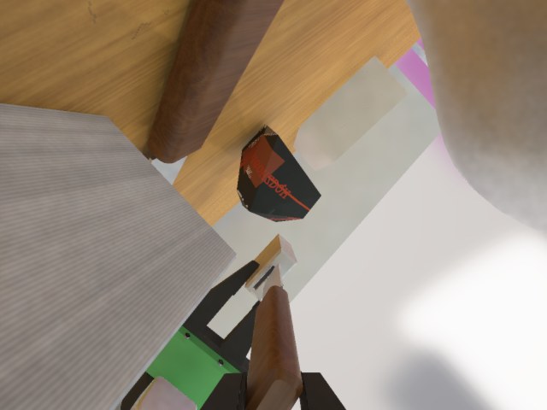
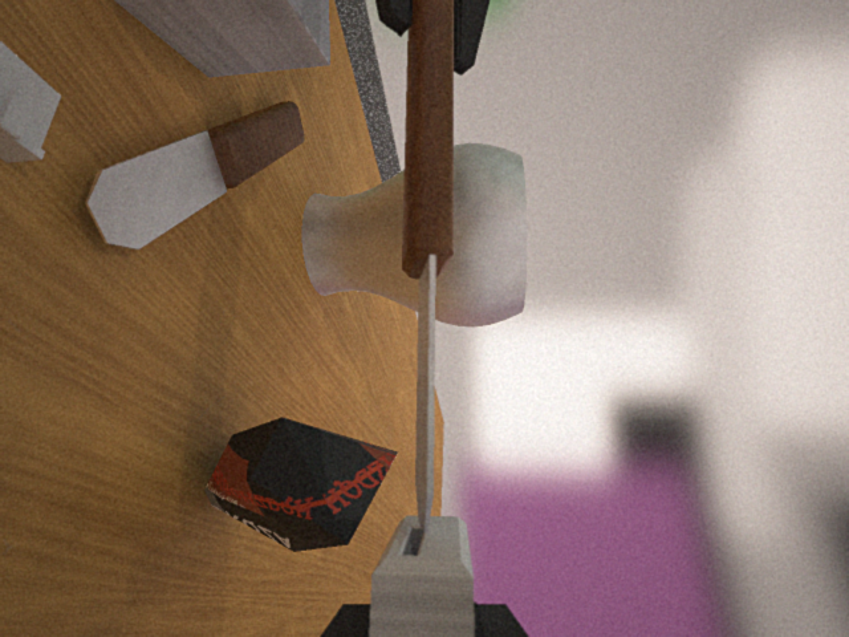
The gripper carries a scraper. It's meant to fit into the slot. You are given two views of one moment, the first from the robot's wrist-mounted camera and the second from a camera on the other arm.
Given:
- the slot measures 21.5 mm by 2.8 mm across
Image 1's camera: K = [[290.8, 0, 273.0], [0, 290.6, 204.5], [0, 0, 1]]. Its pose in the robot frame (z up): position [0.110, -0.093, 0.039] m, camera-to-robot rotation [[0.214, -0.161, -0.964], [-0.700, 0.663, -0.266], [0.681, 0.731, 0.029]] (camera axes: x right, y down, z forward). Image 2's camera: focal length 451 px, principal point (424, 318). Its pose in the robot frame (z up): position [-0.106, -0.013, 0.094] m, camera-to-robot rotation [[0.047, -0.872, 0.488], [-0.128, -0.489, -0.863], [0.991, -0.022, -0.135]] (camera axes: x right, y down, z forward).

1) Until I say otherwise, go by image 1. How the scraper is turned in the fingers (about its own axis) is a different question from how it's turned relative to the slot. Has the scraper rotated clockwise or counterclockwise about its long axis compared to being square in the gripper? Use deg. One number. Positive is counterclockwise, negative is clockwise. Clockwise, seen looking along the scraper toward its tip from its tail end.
-32
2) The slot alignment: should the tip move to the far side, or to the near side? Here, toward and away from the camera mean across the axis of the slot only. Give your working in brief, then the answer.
Image 1: tip at (271, 272), slot at (264, 277)
Image 2: tip at (422, 528), slot at (414, 538)
Let g be the gap along the axis, d the offset away from image 1's camera, and s the offset to the right in image 1
s ≈ 5.2 mm
In image 1 it looks -3.9 mm out along the axis: 0.28 g + 0.96 d - 0.04 s = -3.9
In image 2 it looks 2.0 mm out along the axis: 0.97 g - 0.19 d + 0.14 s = 2.0
Solving: g = 0.5 mm, d = -4.0 mm
Answer: far side
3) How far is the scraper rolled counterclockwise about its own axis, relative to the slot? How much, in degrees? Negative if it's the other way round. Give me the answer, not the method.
11
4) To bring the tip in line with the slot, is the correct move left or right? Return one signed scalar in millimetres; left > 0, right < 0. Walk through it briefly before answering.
Tip at (271, 272), slot at (264, 277)
Gap along the axis ≈ 0.6 mm
Pushed straight in, it lands at (271, 272)
Its miss has a component of 7.2 px right
Scale that way ≈ 1.39 px/mm
Offset = 7.2 / 1.39 = 5.2 mm
Answer: 5.2
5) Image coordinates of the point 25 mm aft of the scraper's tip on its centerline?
(271, 283)
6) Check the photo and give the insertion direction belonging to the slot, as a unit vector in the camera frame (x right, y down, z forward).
[-0.01, -0.04, 1.00]
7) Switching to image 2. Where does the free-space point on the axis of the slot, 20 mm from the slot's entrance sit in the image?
(415, 433)
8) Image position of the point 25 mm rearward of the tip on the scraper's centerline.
(424, 406)
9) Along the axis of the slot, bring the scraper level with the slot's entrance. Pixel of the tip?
(422, 531)
